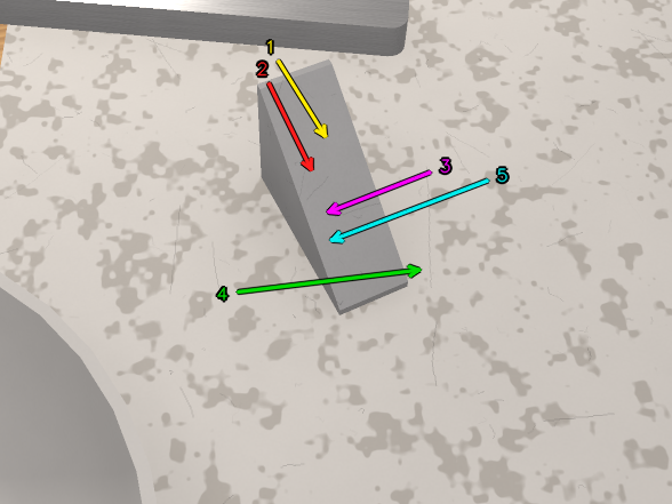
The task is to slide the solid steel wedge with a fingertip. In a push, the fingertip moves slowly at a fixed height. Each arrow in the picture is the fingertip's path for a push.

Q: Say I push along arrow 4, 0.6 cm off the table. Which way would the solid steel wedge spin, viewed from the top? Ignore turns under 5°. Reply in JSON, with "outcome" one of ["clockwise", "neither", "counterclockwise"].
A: {"outcome": "counterclockwise"}
